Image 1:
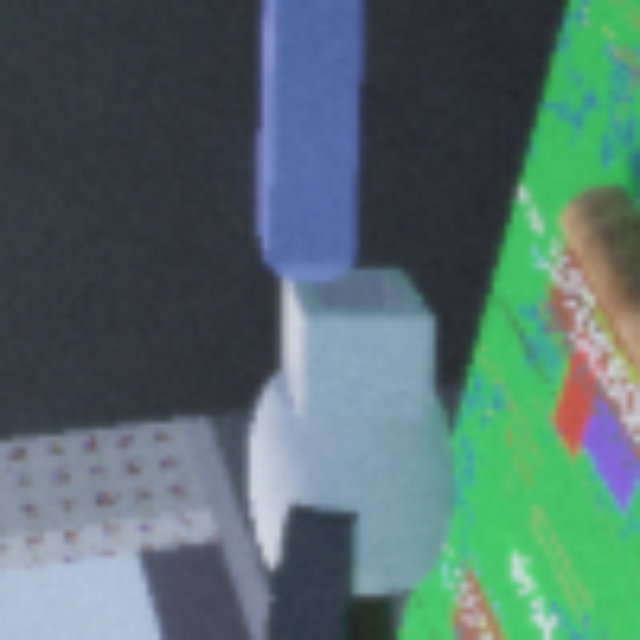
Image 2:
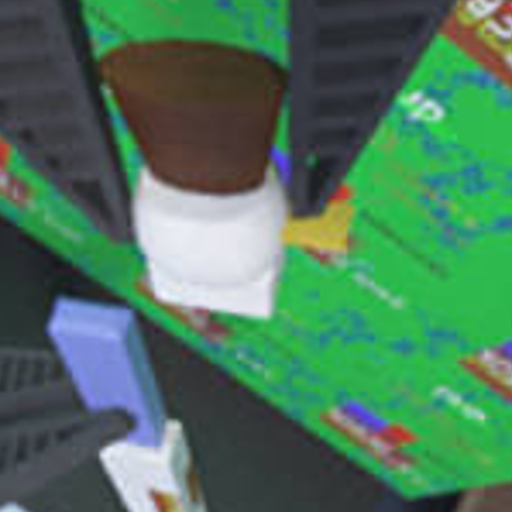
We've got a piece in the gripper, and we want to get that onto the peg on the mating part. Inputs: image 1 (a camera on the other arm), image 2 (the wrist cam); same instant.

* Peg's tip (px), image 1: (302, 265)
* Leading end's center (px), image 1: (355, 289)
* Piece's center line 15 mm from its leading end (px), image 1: (351, 445)
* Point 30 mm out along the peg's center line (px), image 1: (291, 626)
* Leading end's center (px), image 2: (220, 278)
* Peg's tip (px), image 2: (88, 314)
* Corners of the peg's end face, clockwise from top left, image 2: (63, 301), (119, 311), (114, 327), (57, 317)
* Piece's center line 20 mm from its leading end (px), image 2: (209, 202)
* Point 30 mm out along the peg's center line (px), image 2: (45, 211)
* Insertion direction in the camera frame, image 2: [0.13, 0.41, 0.90]
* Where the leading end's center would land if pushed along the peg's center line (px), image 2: (223, 300)
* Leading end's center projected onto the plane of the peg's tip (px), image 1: (357, 213)

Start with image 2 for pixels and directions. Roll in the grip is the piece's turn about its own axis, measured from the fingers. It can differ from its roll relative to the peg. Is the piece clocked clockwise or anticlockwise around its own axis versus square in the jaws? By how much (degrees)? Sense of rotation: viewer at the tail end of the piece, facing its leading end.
16 degrees clockwise

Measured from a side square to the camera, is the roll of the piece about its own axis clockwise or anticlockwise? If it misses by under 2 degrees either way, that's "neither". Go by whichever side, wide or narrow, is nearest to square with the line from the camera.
Clockwise

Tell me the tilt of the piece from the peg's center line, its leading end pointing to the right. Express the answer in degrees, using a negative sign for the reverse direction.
1

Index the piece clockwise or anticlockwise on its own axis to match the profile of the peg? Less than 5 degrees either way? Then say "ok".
ok

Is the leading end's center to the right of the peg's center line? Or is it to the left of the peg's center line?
Right

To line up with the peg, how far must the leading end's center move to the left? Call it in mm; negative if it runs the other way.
23

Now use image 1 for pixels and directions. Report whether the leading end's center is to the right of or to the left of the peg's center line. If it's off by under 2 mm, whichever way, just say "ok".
Right

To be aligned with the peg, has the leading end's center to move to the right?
No

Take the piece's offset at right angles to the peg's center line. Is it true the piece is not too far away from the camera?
No

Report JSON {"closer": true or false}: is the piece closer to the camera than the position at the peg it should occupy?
{"closer": false}
